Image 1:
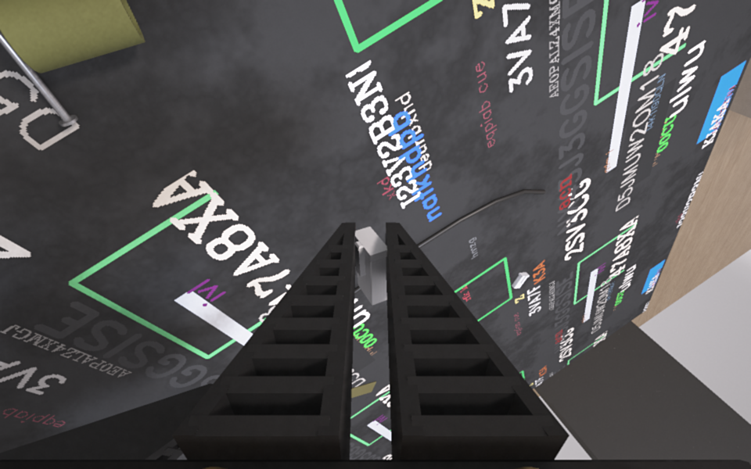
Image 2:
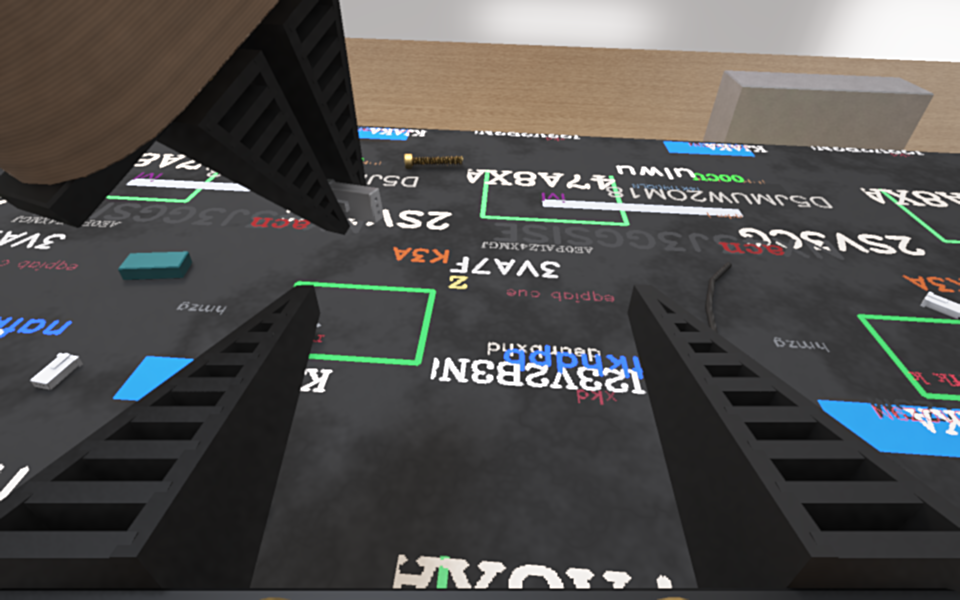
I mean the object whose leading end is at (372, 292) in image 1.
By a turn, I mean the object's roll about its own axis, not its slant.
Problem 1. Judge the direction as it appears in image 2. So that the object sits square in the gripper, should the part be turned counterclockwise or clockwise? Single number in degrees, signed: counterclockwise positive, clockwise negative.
26

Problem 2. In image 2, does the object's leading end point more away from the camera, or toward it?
toward
